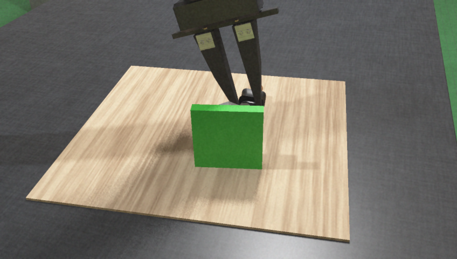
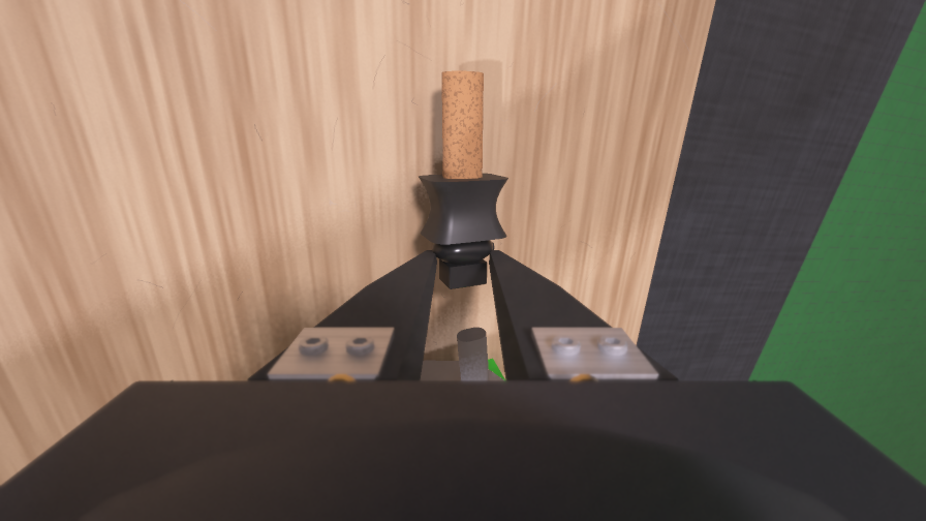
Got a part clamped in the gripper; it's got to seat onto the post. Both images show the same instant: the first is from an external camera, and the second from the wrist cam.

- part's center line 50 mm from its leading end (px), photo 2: (462, 149)
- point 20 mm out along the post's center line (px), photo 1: (245, 96)
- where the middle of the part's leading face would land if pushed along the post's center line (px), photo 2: (465, 309)

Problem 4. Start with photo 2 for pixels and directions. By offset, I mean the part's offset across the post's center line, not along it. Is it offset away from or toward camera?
Away

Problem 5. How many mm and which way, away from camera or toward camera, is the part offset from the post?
17.4 mm away from the camera.
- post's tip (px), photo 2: (471, 334)

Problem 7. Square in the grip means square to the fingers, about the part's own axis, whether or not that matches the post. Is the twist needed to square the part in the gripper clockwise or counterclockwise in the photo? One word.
clockwise

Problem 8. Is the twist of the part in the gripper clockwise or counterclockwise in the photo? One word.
counterclockwise

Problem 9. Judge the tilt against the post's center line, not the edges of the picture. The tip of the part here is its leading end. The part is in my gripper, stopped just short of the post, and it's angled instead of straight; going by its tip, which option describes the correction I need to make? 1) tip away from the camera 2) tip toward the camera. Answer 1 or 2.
1

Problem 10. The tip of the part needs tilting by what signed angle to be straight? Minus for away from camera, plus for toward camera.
-8°
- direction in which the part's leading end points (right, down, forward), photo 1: [-0.20, 0.47, -0.86]
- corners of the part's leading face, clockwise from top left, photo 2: (438, 279), (474, 274), (487, 284), (449, 289)
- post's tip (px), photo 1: (244, 106)
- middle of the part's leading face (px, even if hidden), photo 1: (247, 113)
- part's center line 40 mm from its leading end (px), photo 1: (253, 98)
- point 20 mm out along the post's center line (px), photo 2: (467, 286)
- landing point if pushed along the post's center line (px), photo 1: (247, 119)

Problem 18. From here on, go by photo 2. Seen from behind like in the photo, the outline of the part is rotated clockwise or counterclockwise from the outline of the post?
counterclockwise
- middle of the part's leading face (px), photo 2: (462, 281)

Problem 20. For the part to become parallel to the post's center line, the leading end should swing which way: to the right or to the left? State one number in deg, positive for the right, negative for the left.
5

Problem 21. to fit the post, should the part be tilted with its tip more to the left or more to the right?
right
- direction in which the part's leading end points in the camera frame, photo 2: [0.00, 0.95, 0.30]

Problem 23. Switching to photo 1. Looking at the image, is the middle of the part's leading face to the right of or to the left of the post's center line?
right

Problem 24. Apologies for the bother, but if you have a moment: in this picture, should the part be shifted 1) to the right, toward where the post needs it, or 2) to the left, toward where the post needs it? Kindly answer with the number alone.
2

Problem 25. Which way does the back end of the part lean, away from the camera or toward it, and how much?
Away from the camera, 6 degrees.

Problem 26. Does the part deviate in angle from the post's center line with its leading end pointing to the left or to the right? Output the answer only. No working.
left

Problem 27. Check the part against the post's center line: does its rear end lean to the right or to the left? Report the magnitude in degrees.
right, 7°
